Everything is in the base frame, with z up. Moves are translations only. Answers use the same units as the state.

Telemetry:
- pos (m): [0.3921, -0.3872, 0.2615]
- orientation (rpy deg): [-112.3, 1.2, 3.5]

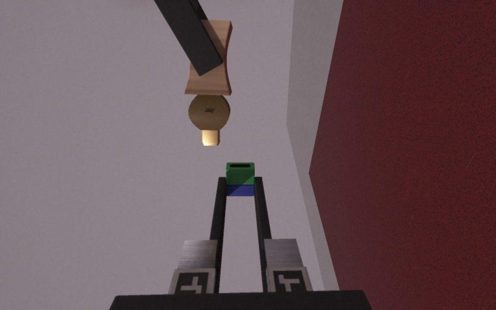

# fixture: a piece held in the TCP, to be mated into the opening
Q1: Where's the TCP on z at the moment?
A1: 0.2615
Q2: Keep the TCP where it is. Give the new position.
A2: [0.3921, -0.3872, 0.2615]
